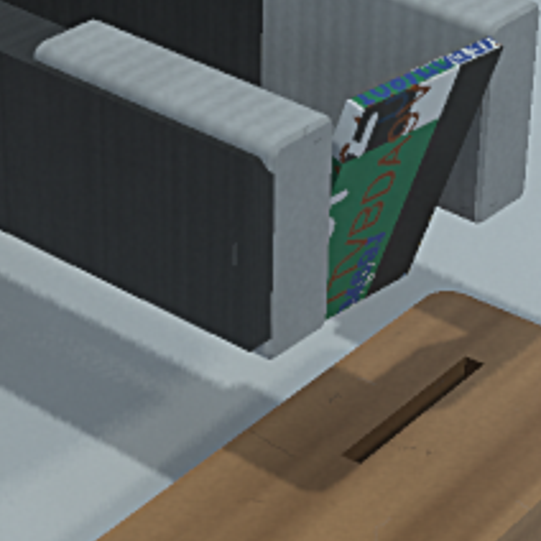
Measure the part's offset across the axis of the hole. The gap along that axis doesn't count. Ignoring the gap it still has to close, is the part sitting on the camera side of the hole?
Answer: Yes
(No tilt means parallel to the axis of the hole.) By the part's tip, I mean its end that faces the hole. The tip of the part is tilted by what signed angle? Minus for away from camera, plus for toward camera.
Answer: -6°
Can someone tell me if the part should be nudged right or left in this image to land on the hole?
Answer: It should be nudged right.
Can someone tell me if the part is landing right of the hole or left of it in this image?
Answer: It's landing left of it.
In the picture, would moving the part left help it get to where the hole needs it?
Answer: No
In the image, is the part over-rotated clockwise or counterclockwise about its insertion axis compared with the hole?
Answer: clockwise
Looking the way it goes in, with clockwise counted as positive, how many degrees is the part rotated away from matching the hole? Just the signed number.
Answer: +2
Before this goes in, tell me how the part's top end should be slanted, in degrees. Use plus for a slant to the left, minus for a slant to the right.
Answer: +16°
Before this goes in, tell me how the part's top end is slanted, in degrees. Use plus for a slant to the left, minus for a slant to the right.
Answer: -16°
